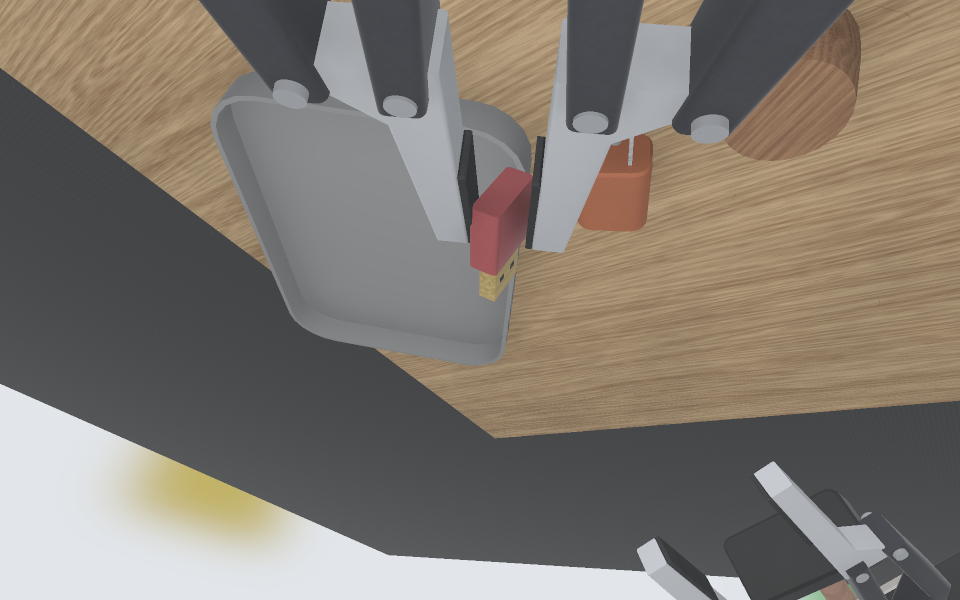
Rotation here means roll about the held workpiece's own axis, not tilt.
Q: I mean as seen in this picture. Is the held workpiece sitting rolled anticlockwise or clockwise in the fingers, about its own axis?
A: clockwise
